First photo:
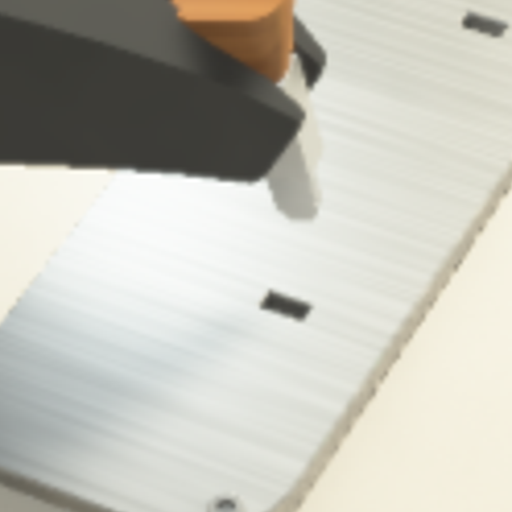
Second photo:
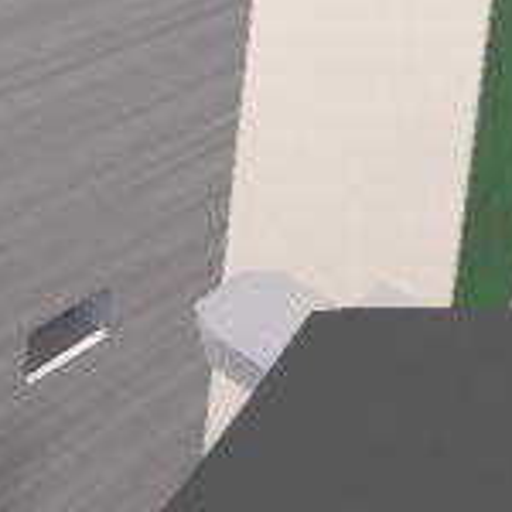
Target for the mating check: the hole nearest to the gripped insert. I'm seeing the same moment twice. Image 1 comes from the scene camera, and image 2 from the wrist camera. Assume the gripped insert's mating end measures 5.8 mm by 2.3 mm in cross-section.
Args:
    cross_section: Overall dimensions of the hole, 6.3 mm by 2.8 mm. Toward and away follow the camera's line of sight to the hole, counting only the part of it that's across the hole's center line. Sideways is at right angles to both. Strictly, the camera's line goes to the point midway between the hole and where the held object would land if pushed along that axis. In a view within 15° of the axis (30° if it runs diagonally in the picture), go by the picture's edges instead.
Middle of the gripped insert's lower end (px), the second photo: (217,297)
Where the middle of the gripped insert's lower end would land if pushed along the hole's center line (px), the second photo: (82,233)
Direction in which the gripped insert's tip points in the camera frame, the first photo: [0.19, 0.65, 0.74]
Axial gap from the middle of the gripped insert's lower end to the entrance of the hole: 10.3 mm
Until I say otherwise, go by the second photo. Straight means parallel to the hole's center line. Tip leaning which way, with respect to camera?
Away from the camera.
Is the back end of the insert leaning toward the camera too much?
Yes
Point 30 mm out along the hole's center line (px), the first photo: (261,136)
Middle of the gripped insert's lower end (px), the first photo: (303,217)
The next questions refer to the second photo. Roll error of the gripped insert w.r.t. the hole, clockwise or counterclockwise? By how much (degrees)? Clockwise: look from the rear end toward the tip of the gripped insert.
Counterclockwise, 13 deg
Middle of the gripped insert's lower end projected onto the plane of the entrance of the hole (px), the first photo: (310,273)
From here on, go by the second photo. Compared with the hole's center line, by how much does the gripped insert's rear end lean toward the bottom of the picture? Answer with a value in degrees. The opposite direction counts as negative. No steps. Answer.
6
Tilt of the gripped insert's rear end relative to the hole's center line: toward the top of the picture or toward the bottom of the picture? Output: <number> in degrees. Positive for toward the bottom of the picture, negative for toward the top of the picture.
6
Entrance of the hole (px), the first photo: (284,305)
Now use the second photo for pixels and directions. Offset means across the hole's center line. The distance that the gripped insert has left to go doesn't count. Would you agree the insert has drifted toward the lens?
Yes
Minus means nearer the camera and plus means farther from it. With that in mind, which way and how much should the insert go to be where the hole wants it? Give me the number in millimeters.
+3.7 mm
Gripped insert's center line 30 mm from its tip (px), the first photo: (246,29)
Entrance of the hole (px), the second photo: (69,333)
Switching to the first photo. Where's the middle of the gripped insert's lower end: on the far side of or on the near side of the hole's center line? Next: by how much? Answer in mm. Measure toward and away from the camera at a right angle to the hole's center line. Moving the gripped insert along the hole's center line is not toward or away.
Far side, 5.1 mm
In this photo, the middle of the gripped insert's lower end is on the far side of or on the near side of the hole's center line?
Far side
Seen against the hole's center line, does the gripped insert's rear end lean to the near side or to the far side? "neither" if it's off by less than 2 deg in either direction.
Far side
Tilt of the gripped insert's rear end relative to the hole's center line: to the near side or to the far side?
Far side
